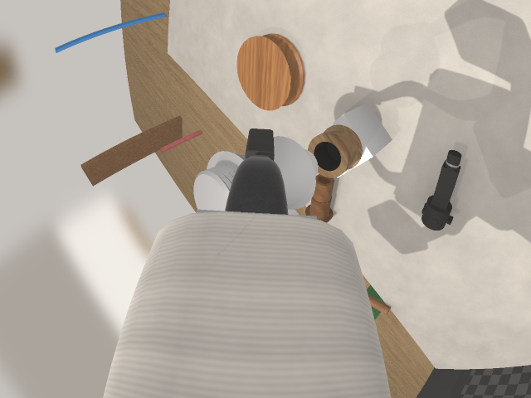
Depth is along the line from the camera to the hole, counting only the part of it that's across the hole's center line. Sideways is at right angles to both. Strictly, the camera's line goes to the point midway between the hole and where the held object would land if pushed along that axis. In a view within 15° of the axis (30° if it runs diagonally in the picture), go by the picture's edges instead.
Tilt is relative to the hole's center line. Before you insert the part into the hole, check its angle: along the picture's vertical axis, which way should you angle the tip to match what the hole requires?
Up

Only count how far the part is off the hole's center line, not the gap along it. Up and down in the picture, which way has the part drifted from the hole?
Up

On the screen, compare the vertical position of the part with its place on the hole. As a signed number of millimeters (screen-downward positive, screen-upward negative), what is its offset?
-3.6 mm

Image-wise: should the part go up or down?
Down
